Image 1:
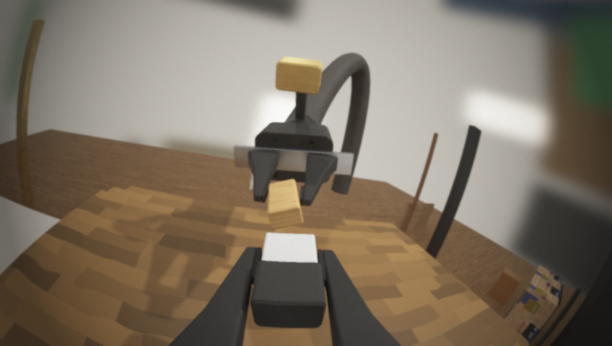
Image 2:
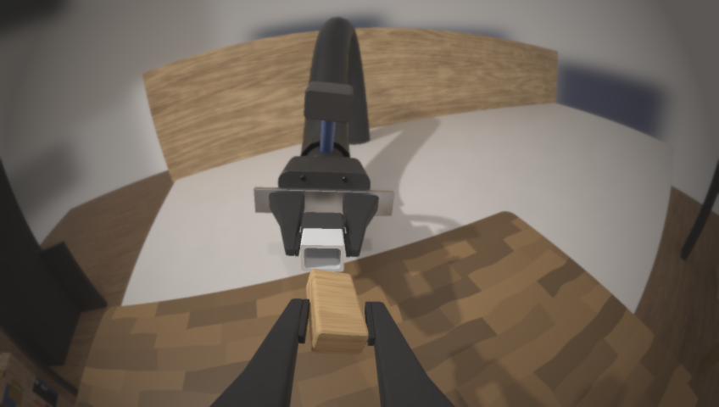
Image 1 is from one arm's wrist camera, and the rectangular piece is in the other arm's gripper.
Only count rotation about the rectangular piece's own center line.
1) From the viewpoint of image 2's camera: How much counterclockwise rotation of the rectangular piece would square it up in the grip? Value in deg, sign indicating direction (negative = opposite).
14

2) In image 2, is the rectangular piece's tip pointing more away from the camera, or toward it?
Away

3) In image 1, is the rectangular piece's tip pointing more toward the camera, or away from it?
Toward
